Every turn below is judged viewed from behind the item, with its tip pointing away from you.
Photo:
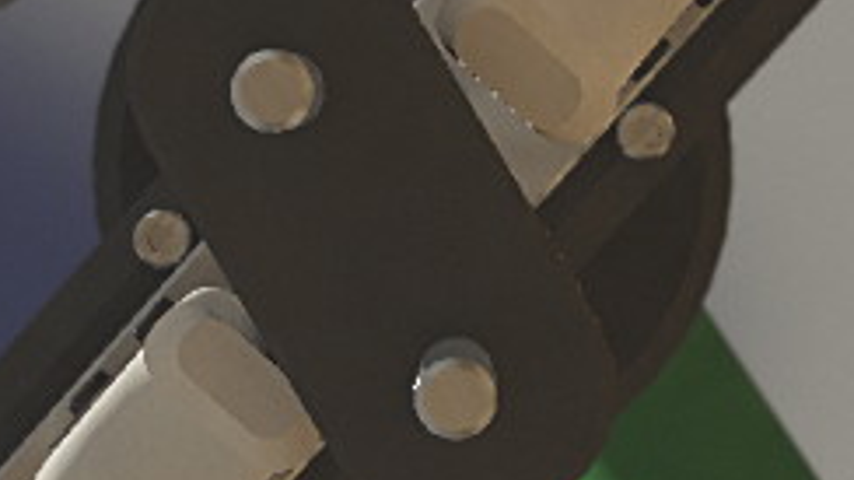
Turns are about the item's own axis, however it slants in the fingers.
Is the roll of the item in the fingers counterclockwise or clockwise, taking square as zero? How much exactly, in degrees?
Counterclockwise, 17 degrees
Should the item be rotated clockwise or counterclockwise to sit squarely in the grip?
Clockwise
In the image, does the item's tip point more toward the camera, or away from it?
Toward
